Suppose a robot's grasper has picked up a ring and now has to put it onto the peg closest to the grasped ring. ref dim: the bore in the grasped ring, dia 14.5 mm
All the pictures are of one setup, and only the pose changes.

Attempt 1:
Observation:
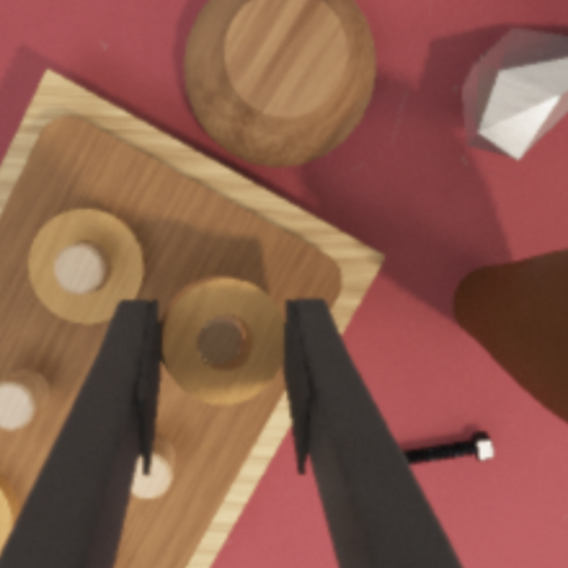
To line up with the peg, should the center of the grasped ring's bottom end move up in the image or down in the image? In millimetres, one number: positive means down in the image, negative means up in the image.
2.6
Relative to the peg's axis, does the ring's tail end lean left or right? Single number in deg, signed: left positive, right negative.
-12.0
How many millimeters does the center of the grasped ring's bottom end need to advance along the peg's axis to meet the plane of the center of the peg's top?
Unclear when looking along the axis: probably 0 to 21 mm. A side view would help.

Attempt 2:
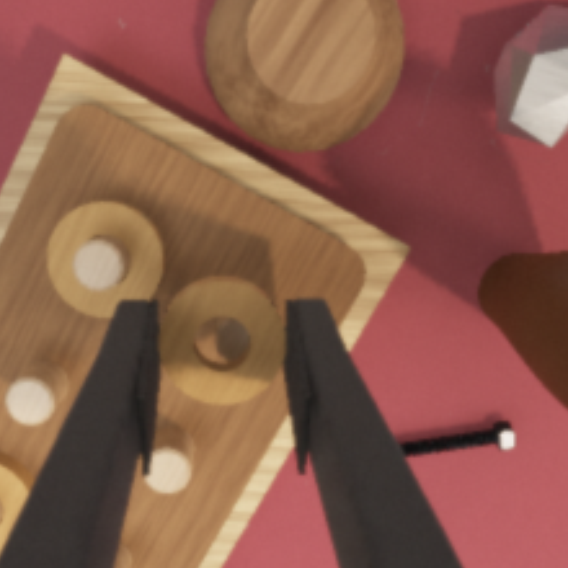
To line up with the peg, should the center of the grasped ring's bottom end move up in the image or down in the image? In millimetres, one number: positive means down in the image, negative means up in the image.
2.2
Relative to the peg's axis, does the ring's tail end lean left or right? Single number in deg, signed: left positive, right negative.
-1.4
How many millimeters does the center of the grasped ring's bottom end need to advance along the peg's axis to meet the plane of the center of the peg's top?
Unclear when looking along the axis: probably 0 to 18 mm. A side view would help.
